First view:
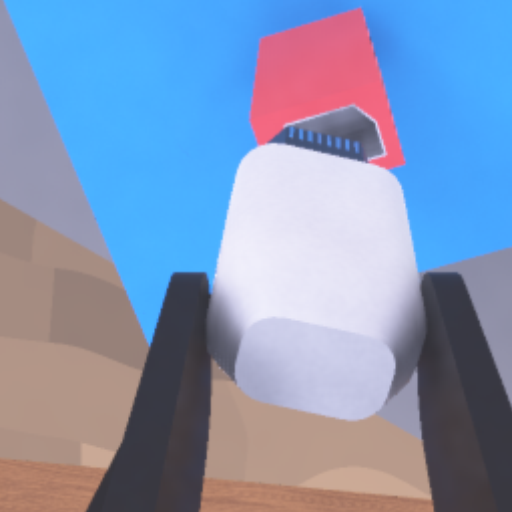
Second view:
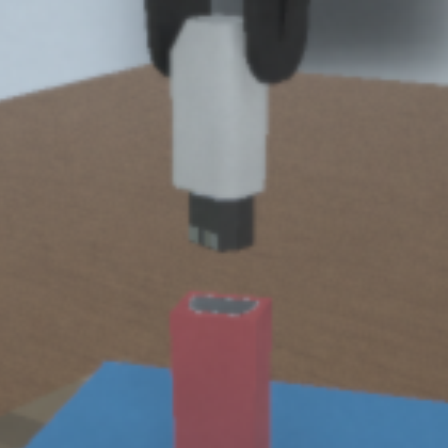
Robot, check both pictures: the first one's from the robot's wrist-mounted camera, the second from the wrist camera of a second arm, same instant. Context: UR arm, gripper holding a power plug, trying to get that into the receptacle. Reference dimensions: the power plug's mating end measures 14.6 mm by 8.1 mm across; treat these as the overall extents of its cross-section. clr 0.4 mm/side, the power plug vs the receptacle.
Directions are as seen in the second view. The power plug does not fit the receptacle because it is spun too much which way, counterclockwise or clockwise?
clockwise

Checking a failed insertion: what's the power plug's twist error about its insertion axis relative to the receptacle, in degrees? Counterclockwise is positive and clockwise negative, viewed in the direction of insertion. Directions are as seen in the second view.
-30.8°

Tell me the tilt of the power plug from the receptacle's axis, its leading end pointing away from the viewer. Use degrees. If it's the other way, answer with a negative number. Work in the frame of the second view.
+0.5

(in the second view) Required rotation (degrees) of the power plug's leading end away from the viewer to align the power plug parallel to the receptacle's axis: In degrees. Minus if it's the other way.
-0.5

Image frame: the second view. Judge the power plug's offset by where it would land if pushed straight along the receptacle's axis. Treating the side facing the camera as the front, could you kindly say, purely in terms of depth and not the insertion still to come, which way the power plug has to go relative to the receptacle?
Toward the back

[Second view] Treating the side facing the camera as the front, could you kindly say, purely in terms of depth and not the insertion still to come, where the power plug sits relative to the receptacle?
In front of it
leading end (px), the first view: [316, 160]
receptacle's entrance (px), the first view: [328, 142]
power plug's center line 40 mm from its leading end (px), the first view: [315, 327]
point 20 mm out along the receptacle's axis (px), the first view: [332, 198]
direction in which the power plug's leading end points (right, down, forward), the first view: [0.02, -0.33, 0.94]
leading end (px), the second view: [217, 242]
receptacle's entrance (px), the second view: [221, 305]
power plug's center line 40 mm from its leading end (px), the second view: [219, 54]
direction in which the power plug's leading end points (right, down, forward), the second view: [0.07, 0.87, 0.49]
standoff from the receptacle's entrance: 17 mm
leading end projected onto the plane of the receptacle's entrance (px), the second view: [218, 313]
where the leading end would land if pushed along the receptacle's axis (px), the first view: [314, 116]

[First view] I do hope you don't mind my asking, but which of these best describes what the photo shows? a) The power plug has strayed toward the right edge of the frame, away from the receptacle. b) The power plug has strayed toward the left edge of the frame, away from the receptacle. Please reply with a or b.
b

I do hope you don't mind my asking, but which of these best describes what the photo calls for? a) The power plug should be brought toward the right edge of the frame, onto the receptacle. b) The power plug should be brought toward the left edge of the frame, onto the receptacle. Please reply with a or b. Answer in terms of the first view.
a
